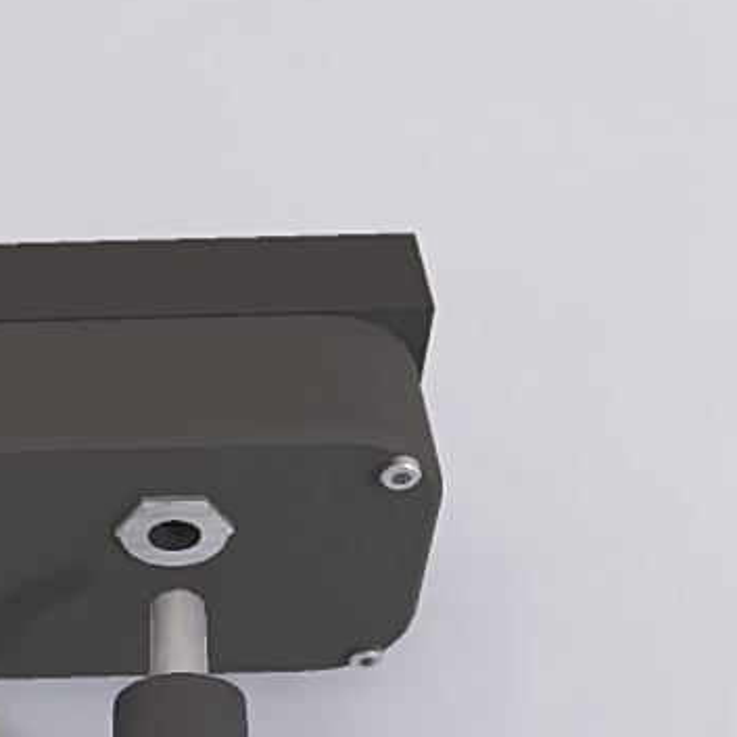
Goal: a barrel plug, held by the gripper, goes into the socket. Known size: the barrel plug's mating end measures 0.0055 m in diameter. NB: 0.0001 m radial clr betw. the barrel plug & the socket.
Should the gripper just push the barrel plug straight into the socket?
Yes. It's lined up and straight, so slide it straight in.
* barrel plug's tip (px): (177, 599)
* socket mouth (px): (174, 535)
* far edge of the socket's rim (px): (174, 551)
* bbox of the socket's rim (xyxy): [147, 519, 201, 551]
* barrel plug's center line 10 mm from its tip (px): (179, 695)
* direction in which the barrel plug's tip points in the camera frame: [-0.02, -0.66, 0.75]
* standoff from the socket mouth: 8 mm
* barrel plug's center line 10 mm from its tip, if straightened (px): (179, 695)
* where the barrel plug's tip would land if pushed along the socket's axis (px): (175, 535)
